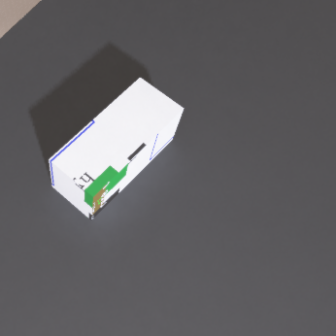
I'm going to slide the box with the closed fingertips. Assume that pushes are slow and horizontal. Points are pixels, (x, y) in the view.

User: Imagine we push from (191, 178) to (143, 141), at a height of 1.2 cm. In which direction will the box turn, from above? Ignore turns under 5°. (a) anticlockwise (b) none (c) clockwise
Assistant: a

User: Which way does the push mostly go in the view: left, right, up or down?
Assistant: left
